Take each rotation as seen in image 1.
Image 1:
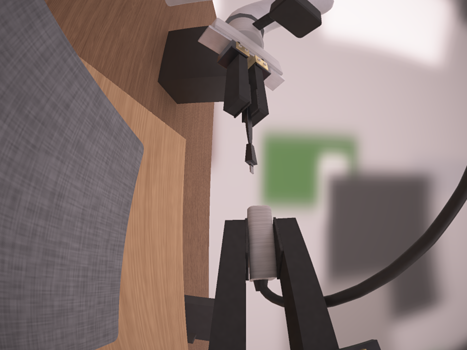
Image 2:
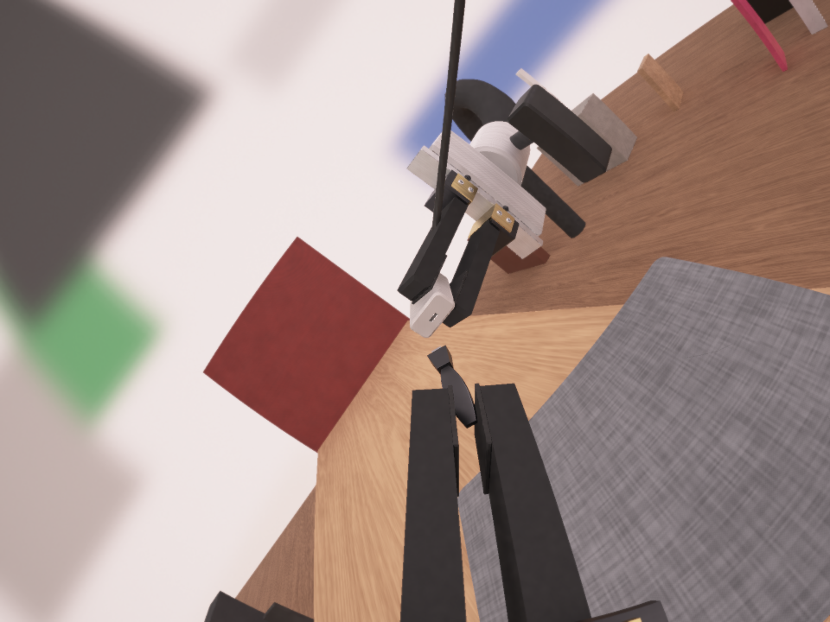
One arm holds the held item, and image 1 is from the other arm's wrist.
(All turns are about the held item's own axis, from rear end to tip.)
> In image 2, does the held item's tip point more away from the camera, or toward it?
Away
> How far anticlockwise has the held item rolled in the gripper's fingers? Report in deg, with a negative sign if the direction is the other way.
-25
